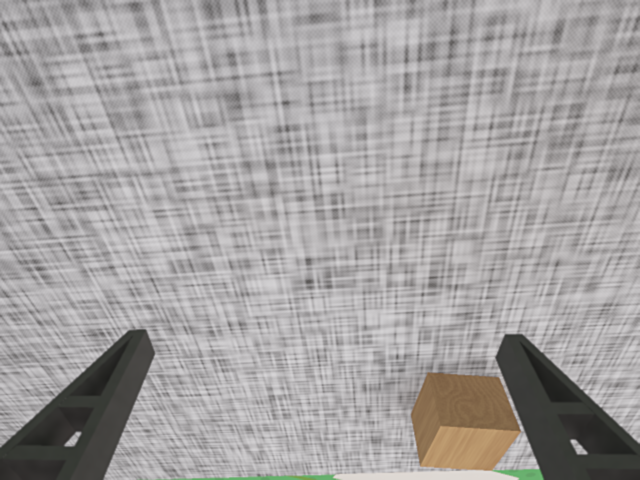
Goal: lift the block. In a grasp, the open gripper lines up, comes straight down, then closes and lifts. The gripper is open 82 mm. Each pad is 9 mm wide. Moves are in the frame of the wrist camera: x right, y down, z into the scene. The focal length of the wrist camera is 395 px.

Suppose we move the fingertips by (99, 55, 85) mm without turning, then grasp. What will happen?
A finger hits the block on the way in.
